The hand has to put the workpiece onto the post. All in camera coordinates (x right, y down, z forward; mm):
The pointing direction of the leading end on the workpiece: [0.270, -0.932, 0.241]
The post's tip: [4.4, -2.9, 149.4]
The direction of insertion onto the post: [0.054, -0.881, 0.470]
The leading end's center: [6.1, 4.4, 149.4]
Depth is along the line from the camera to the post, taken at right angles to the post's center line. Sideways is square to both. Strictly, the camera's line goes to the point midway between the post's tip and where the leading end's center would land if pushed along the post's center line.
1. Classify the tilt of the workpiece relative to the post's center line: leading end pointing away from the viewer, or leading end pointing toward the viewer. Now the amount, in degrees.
13° toward
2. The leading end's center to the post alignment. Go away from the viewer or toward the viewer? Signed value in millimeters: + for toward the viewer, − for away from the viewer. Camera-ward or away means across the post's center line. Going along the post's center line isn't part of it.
3
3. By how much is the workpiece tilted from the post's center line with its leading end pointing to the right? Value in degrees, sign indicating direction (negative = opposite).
13
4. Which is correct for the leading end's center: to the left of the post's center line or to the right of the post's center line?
Right
